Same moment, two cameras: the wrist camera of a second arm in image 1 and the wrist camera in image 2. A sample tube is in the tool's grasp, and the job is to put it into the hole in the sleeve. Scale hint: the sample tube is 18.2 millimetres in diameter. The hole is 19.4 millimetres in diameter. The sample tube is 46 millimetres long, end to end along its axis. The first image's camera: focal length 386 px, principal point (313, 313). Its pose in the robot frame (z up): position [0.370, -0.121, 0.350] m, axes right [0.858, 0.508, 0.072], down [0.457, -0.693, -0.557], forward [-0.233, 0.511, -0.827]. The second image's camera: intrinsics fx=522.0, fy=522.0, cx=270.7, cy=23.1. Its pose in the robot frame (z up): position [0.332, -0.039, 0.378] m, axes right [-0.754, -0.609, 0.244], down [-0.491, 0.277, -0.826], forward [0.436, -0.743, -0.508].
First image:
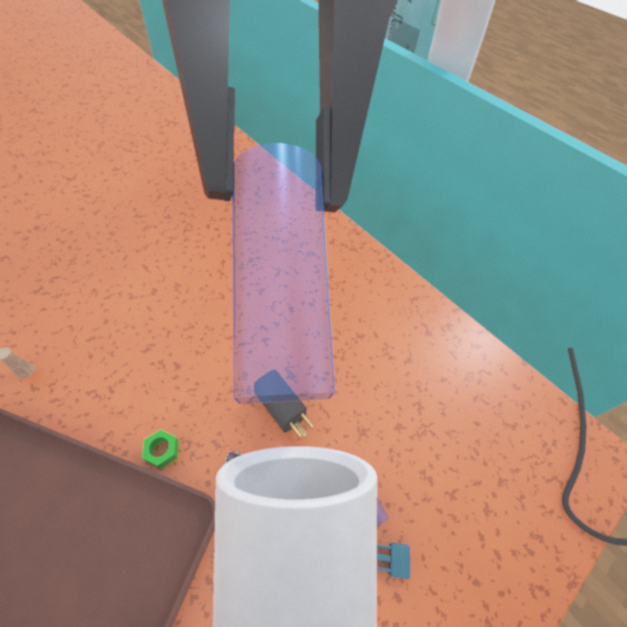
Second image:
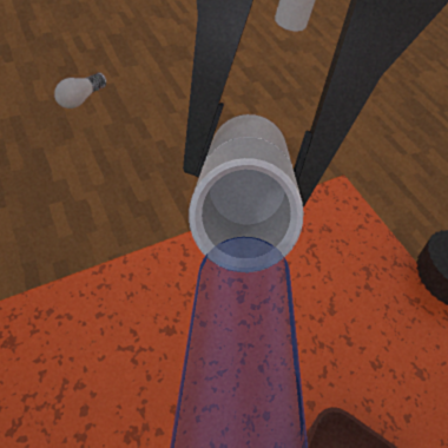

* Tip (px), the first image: (285, 401)
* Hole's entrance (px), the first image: (297, 469)
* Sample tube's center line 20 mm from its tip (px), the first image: (281, 293)
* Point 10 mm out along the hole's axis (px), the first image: (297, 405)
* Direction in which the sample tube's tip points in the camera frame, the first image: [0.05, 0.97, -0.22]
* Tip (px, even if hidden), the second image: (244, 275)
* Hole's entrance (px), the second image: (246, 216)
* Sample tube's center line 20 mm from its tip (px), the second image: (242, 357)
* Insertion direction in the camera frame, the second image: [-0.03, 0.00, 1.00]
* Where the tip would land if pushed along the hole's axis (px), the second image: (245, 254)
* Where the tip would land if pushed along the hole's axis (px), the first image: (284, 453)
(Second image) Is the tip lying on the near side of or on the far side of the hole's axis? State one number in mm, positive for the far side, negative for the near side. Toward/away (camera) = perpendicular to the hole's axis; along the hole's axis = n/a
8.3
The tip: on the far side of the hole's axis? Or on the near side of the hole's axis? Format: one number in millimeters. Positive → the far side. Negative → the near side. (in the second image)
8.3
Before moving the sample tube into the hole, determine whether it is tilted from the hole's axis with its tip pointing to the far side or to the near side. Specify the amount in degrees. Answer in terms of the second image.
11° to the near side
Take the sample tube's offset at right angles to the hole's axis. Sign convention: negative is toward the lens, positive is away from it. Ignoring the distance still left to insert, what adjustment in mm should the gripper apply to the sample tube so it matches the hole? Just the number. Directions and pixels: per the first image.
-8.0
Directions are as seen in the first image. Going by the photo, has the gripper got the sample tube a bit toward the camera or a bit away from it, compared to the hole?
A bit away from the camera, 8.0 mm.
